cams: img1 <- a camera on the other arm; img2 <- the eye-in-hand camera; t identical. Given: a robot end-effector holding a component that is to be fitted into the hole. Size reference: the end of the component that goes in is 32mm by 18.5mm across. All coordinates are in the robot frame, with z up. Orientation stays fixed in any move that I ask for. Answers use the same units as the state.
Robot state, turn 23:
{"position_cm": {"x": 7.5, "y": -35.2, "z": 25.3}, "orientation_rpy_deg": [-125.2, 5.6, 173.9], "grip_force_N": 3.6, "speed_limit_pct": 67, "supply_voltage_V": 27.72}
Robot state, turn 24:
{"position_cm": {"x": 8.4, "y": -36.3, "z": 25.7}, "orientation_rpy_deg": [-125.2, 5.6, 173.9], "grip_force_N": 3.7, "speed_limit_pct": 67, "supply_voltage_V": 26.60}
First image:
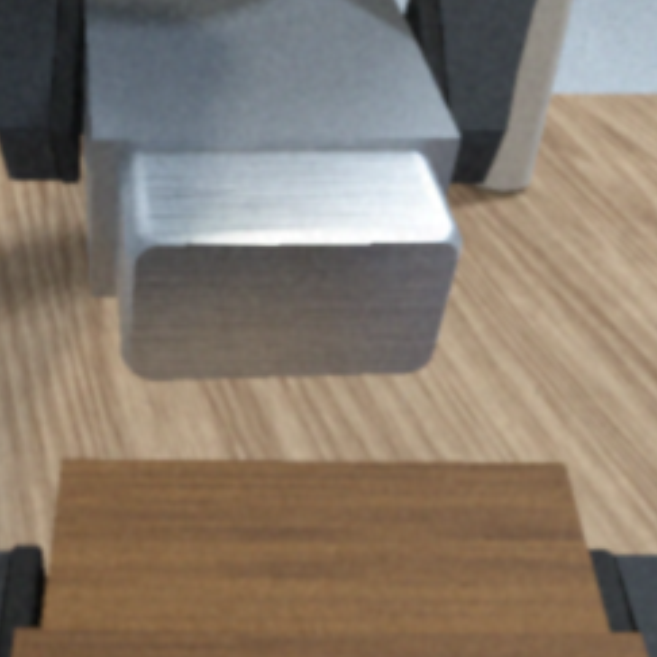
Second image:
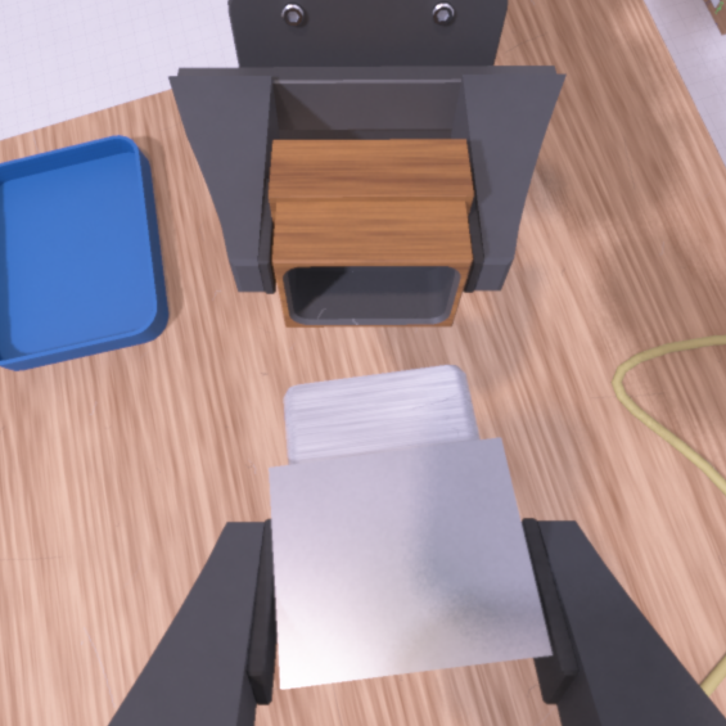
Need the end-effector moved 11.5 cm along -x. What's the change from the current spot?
{"x": -11.5, "y": 0.0, "z": 0.0}
